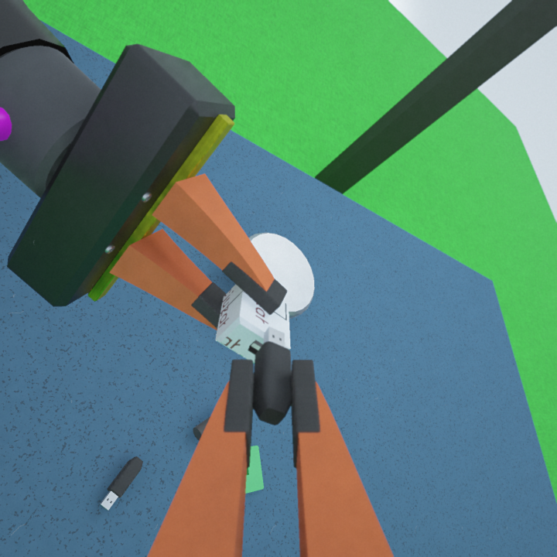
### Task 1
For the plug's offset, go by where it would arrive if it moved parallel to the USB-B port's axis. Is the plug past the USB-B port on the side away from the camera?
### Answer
No

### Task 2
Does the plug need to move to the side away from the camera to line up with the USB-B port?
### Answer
Yes

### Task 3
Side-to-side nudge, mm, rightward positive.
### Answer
-6.8 mm

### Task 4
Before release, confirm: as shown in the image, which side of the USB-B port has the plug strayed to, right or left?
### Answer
Right

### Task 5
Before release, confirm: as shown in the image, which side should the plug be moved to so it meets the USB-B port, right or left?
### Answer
Left

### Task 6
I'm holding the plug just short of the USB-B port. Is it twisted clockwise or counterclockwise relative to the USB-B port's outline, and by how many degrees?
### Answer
Counterclockwise, 10 degrees.

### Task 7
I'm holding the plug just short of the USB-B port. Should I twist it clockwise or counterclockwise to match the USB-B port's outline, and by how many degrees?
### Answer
Clockwise, 10 degrees.

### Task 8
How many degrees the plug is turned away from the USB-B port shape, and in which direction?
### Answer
10° counterclockwise
